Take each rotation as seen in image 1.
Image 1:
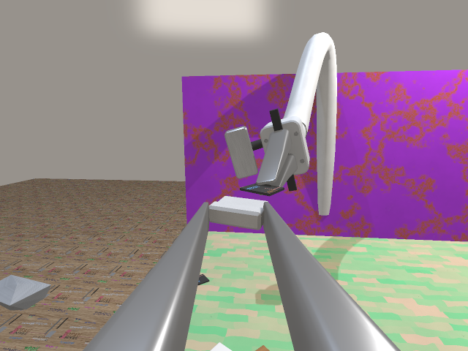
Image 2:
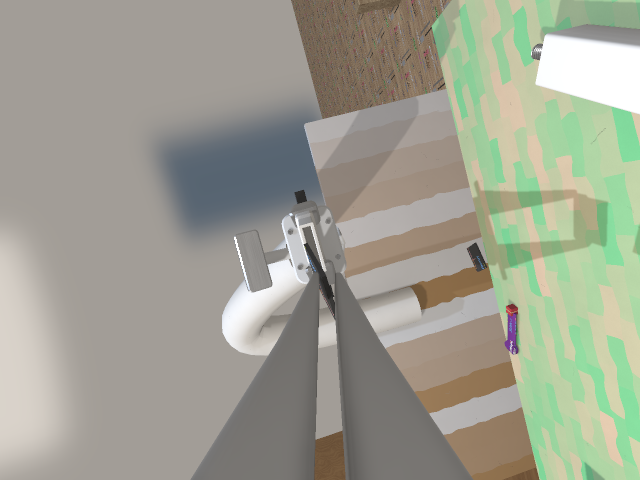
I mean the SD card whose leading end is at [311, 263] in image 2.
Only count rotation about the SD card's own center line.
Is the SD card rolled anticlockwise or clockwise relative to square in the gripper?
clockwise

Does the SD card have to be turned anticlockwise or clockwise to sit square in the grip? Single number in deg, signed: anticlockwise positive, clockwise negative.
+15.3
